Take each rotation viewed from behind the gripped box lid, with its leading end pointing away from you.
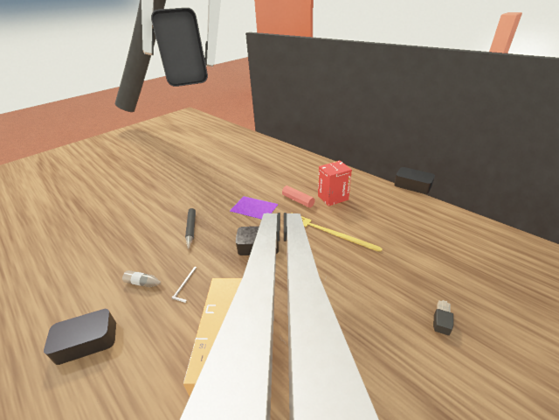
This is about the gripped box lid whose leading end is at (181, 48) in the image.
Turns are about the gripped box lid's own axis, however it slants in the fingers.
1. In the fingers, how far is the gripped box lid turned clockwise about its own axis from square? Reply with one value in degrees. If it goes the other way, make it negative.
+17
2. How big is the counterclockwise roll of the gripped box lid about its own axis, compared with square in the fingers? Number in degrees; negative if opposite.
-17
